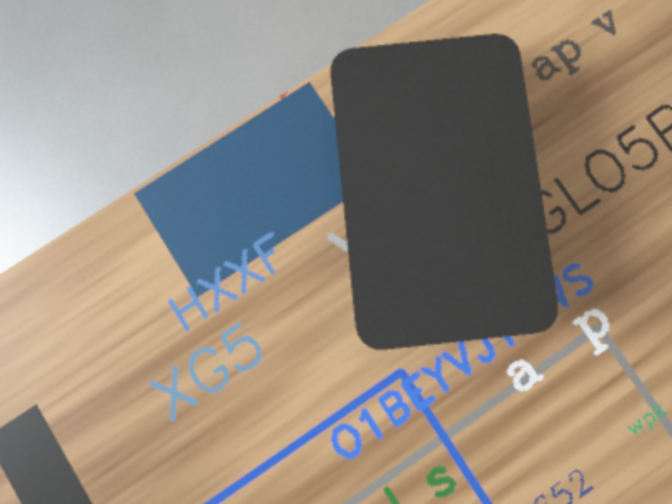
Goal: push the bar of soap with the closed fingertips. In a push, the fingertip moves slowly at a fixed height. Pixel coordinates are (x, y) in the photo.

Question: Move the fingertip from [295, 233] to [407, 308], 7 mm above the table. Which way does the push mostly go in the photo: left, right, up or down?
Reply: right

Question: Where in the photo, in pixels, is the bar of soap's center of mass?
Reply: [436, 192]

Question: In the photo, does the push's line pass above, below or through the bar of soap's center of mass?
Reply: Below it

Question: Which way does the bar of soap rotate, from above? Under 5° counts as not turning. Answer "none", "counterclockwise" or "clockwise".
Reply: counterclockwise
